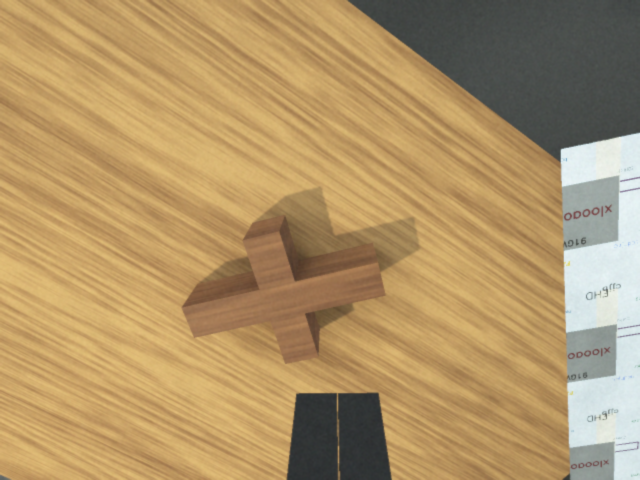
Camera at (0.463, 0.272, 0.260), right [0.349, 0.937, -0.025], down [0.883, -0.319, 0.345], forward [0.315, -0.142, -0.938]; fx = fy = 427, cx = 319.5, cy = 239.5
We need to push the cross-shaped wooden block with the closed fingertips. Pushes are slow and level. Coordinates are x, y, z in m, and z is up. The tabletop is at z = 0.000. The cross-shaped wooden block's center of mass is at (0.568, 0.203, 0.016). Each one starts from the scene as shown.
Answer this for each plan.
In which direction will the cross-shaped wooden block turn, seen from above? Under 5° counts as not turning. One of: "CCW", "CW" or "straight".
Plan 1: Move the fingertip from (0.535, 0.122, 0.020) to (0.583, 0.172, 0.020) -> CCW
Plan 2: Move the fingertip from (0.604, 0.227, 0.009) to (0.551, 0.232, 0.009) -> CCW
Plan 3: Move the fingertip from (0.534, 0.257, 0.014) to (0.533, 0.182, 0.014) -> CCW
